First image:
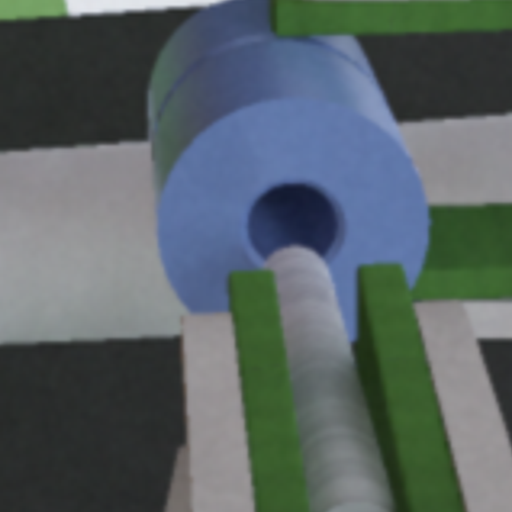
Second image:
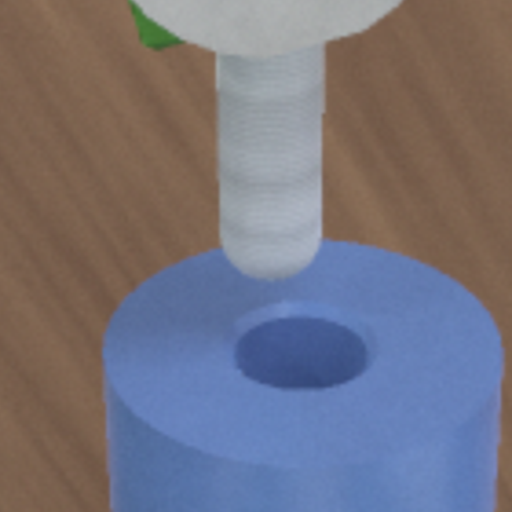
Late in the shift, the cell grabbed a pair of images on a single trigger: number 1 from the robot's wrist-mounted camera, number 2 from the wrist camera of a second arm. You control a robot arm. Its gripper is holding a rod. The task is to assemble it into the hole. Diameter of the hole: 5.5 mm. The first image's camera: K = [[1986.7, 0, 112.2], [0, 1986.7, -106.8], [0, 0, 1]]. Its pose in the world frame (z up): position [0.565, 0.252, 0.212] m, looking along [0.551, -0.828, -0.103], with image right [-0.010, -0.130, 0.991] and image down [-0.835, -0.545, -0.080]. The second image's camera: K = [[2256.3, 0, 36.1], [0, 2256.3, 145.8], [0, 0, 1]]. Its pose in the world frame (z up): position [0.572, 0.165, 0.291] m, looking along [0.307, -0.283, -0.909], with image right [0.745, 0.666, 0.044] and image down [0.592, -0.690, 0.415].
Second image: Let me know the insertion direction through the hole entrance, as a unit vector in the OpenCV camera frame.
[0.06, 0.87, 0.50]
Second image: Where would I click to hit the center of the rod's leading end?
(270, 272)
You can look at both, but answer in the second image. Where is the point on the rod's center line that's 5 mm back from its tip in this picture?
(270, 167)
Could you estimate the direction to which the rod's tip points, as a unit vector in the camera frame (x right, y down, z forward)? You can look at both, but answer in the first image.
[0.00, -0.20, 0.98]
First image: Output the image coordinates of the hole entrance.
(293, 228)
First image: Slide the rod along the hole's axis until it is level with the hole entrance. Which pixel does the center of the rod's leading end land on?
(286, 247)
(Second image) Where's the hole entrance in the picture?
(300, 344)
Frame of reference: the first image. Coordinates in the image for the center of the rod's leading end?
(291, 269)
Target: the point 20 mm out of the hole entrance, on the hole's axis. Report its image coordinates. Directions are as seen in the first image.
(329, 373)
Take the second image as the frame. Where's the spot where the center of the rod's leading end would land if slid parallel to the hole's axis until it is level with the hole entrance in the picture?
(271, 340)
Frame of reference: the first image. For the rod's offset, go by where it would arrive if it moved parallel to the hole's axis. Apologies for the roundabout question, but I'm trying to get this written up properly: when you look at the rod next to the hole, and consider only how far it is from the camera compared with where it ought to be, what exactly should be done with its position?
Move it closer to the camera
